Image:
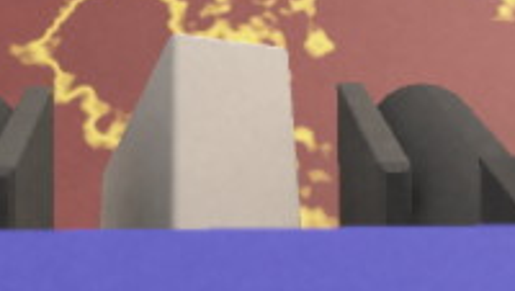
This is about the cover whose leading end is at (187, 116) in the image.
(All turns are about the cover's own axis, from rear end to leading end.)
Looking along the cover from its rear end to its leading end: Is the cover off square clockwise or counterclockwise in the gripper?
Clockwise
